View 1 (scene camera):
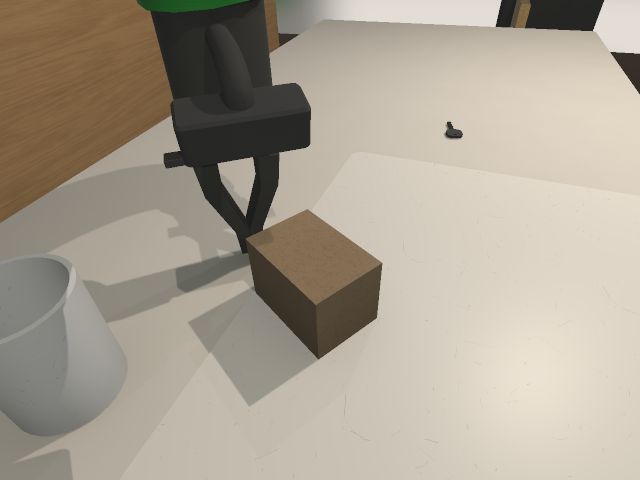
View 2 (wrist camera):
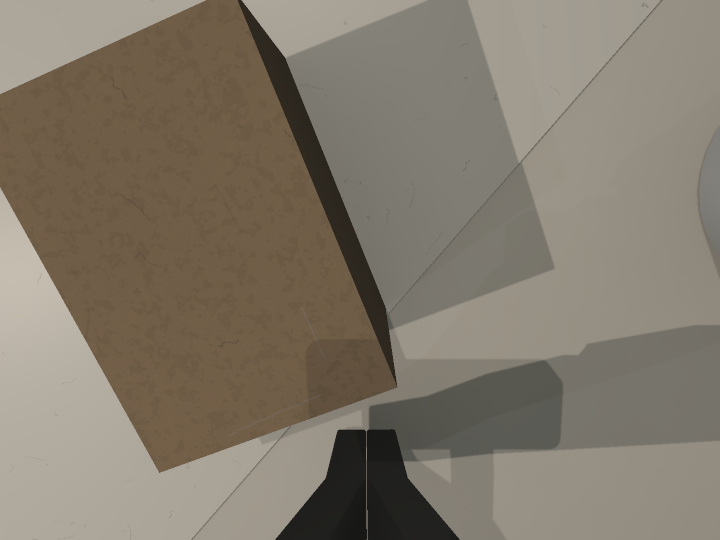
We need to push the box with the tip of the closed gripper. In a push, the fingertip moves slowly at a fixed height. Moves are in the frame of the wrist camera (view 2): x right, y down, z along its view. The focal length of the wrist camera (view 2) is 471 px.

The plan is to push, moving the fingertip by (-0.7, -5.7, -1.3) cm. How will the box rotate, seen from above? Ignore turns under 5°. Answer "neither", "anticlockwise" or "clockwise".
anticlockwise

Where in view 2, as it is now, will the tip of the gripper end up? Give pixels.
(343, 291)
